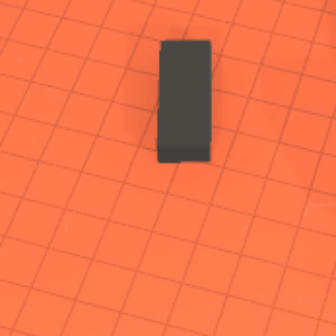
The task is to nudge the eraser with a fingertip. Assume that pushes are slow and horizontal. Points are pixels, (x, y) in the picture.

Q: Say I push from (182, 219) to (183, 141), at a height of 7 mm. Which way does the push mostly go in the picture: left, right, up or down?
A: up

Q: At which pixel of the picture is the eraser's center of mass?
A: (185, 100)

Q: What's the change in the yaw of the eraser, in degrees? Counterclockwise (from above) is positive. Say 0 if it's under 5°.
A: 0
